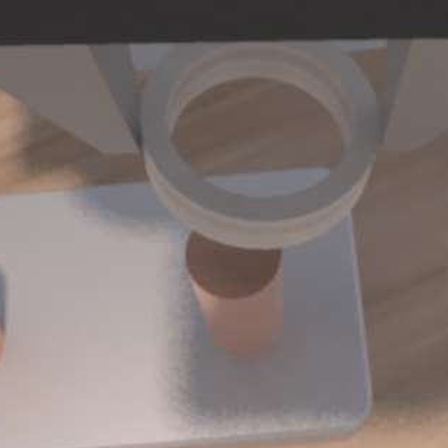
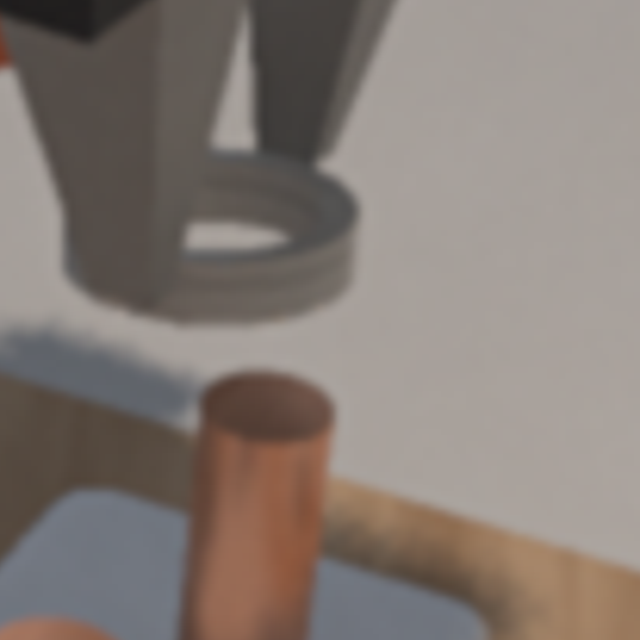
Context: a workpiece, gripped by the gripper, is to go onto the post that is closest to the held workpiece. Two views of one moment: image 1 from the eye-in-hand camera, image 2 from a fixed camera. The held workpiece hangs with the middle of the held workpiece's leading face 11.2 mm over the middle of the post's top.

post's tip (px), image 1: [233, 253]
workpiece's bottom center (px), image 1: [257, 149]
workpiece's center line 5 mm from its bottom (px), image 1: [259, 126]
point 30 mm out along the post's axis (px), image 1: [215, 148]
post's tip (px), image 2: [268, 406]
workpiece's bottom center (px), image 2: [208, 267]
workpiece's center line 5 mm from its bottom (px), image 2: [210, 223]
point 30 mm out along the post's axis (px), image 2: [295, 156]
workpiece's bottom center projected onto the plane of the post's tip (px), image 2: [199, 358]
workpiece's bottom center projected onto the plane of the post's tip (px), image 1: [260, 188]
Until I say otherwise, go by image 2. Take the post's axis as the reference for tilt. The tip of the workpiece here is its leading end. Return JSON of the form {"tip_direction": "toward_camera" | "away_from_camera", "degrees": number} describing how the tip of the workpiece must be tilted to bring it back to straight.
{"tip_direction": "away_from_camera", "degrees": 7}
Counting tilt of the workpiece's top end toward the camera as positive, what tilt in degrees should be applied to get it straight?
7°
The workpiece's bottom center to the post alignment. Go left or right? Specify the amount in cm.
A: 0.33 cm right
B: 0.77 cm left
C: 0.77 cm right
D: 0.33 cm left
C
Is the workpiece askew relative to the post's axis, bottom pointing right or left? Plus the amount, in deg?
right, 3 deg
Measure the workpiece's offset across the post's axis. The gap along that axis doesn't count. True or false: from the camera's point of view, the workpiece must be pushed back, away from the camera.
False
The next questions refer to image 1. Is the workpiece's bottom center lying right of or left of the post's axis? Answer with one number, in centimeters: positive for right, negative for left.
0.52
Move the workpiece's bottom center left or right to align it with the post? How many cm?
left, 0.52 cm
